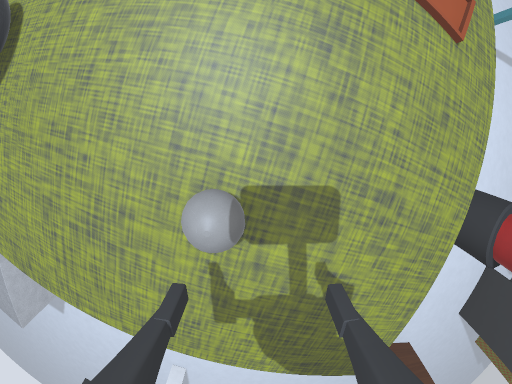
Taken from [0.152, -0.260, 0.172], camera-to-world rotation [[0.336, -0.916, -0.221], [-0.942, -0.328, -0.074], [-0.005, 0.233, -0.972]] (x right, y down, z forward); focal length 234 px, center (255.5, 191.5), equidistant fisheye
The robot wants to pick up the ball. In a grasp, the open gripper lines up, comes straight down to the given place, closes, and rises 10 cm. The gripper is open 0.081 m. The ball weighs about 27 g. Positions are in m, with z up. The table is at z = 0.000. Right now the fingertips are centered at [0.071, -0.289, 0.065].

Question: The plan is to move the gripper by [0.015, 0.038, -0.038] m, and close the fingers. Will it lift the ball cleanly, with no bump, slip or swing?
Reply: Yes.

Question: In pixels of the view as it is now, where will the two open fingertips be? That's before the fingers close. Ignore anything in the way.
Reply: [157, 225] and [271, 227]

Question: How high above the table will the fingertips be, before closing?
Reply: 0.027 m

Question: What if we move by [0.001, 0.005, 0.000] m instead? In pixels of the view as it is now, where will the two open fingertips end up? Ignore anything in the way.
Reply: [180, 287] and [320, 289]

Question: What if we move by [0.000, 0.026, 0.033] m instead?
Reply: [122, 310] and [292, 323]

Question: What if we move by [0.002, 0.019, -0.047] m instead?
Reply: [181, 244] and [289, 246]

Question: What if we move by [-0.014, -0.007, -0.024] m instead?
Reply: [202, 289] and [317, 289]

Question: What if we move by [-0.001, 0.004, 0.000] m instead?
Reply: [181, 291] and [319, 292]

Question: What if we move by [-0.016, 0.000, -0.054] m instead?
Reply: [200, 266] and [300, 267]

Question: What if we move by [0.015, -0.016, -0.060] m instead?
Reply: [230, 237] and [331, 236]
